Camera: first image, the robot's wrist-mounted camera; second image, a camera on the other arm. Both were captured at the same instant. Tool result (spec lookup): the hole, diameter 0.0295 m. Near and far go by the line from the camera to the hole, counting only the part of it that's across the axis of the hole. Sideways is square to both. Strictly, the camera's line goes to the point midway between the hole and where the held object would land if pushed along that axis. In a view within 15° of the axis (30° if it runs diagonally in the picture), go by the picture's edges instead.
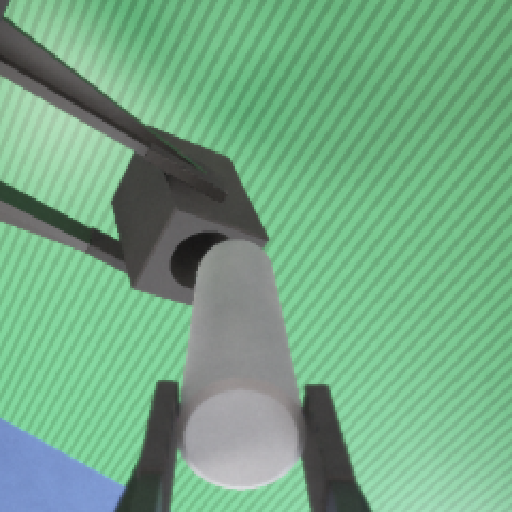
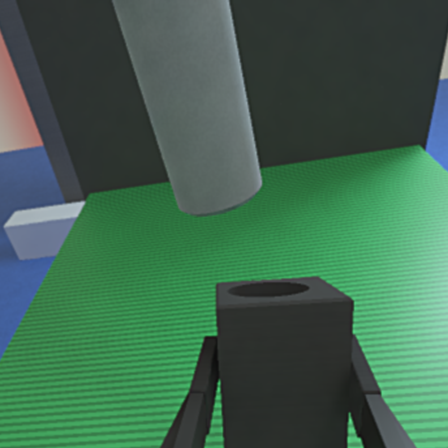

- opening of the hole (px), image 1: (203, 261)
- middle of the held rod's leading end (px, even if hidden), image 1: (235, 275)
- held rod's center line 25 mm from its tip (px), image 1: (235, 296)
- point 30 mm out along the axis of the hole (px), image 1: (219, 305)
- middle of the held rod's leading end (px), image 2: (220, 198)
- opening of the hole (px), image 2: (267, 289)
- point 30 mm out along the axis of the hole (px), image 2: (266, 201)
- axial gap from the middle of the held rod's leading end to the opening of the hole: 3.2 cm
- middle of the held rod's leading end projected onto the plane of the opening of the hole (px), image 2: (225, 293)
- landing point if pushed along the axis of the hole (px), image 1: (216, 229)
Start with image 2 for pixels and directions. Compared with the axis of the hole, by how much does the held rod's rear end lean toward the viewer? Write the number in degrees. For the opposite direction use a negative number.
23
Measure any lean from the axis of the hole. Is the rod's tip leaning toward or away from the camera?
It's leaning away from the camera.
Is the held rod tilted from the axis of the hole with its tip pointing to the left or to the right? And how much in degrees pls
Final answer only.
10° right
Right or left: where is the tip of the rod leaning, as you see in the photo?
right
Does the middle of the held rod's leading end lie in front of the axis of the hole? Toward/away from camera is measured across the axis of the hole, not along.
yes
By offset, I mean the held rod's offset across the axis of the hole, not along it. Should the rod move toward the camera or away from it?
away
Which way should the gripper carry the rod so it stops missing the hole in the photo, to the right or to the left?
It should carry it to the right.
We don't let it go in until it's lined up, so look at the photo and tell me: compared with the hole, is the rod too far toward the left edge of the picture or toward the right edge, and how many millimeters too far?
Toward the left edge, 15 mm
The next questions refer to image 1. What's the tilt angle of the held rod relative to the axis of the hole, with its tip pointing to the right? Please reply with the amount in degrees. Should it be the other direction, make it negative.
6
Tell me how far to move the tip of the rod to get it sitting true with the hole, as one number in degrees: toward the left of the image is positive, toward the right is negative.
6°
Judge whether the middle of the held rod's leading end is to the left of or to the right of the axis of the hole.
right
